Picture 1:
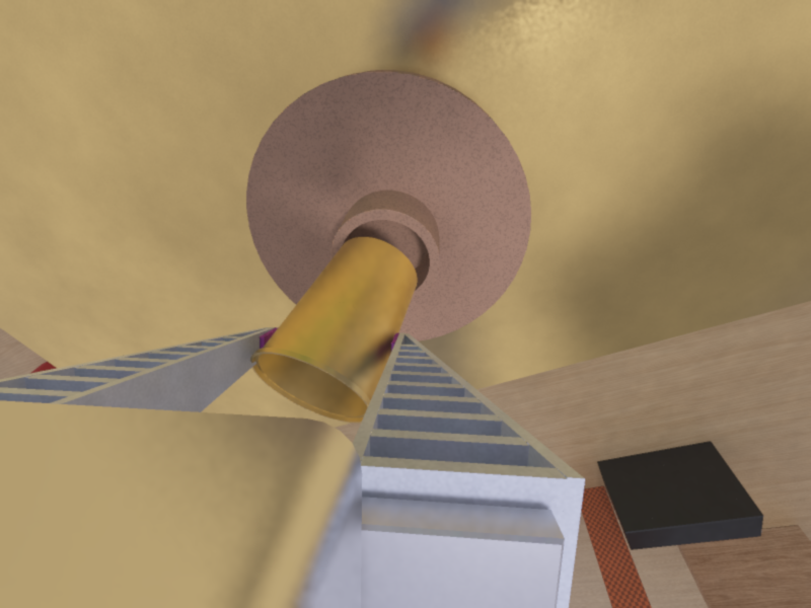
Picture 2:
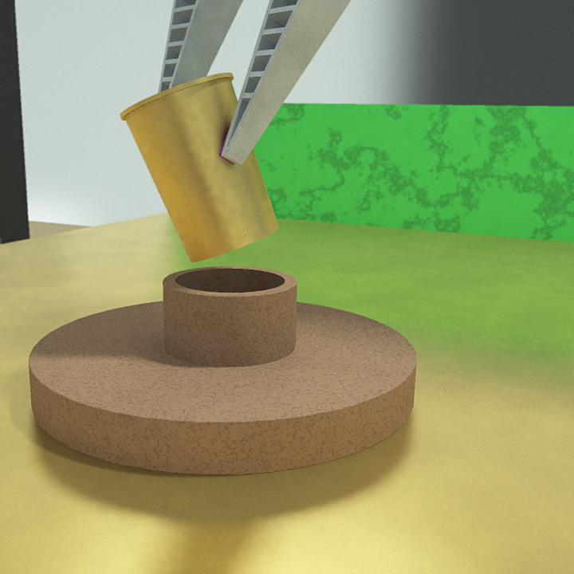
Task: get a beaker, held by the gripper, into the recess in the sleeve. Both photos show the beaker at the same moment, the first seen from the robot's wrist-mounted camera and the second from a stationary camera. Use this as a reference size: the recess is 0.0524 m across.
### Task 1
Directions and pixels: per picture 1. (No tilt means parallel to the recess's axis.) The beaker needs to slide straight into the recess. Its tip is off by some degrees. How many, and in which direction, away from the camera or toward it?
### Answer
19 degrees, toward the camera.

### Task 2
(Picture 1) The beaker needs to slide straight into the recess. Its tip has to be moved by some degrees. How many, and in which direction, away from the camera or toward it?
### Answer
19 degrees, away from the camera.

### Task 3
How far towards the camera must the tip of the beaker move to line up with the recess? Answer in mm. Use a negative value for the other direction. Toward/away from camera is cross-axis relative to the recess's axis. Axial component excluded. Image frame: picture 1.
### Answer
-3

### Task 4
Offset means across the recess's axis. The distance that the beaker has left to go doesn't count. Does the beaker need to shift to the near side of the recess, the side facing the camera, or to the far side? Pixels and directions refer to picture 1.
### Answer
far

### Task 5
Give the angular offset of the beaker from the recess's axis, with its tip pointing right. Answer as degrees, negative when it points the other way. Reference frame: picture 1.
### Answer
11

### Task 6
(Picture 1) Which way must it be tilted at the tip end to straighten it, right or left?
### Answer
left

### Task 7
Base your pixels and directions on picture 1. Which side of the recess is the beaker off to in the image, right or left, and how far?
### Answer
Left, 3 mm

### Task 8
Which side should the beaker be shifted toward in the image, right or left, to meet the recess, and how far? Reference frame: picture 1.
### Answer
Right, 3 mm

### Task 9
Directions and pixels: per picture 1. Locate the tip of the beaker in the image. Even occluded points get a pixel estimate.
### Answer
(377,270)

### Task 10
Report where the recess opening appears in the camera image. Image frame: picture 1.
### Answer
(384,262)

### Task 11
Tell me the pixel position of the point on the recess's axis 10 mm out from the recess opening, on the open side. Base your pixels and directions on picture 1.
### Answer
(382,271)

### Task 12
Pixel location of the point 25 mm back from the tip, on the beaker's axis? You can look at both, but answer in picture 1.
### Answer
(358,304)

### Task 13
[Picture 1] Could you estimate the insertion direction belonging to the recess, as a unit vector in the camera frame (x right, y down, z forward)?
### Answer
[0.07, -0.58, 0.81]

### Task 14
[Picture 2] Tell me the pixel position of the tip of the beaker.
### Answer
(234,244)

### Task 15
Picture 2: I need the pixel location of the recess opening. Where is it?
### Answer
(230,279)

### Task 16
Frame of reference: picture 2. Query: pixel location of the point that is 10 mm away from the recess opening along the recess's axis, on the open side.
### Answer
(230,259)

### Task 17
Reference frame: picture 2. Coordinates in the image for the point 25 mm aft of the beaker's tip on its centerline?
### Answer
(215,195)

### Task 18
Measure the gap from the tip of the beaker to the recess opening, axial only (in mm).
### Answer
16

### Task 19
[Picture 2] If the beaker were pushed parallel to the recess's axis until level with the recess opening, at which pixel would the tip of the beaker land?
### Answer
(234,277)

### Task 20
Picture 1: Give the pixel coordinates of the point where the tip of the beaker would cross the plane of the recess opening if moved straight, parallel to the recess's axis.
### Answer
(381,256)

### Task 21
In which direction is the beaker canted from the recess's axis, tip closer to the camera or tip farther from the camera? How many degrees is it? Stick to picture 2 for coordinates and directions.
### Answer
4 deg closer

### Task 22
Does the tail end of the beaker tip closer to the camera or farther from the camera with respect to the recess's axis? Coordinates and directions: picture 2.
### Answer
farther
